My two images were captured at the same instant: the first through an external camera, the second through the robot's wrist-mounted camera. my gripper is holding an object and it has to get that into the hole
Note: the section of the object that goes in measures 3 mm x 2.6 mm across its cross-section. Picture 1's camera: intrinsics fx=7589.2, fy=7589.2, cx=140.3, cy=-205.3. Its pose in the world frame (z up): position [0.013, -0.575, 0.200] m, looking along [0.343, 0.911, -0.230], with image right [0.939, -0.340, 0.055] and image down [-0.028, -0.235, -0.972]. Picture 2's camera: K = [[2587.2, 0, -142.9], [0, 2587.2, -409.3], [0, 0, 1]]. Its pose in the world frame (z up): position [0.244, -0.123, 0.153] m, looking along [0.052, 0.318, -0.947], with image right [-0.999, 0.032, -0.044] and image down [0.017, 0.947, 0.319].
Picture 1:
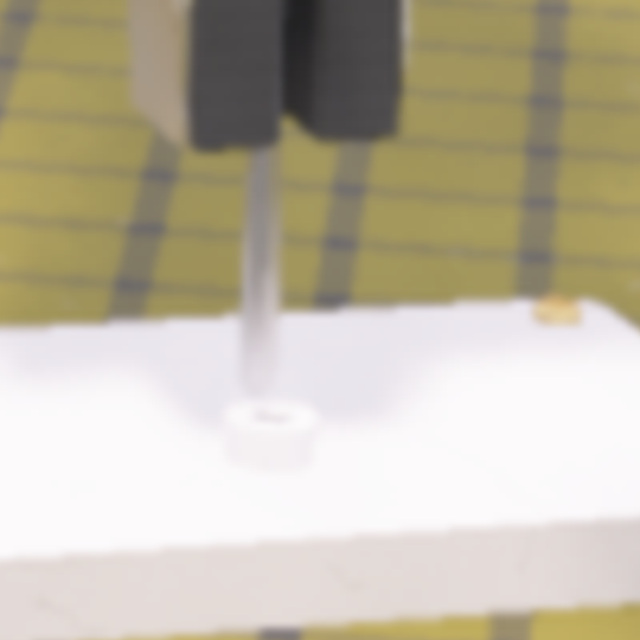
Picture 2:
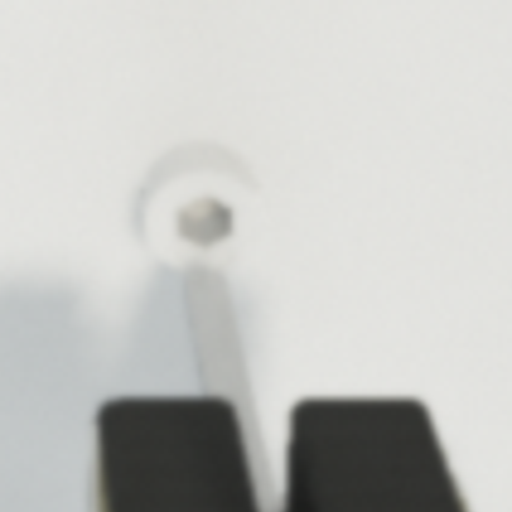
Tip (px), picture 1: (257, 388)
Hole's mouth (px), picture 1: (271, 416)
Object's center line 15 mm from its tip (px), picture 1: (262, 211)
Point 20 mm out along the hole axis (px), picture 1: (286, 178)
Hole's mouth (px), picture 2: (204, 223)
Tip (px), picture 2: (203, 283)
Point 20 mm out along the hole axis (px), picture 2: (234, 422)
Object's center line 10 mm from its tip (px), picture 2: (224, 379)
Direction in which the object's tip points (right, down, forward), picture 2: [0.00, -0.31, 0.95]
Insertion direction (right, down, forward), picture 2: [0.04, -0.32, 0.95]
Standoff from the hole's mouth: 1.2 mm
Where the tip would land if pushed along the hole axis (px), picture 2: (202, 272)
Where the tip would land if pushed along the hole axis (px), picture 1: (257, 402)

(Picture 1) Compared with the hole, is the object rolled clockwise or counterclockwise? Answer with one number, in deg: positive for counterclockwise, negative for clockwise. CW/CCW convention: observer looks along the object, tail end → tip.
-1.3

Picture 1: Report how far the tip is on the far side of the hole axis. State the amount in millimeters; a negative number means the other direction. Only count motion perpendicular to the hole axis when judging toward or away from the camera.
3.3

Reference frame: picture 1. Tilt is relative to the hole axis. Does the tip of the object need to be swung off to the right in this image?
No.
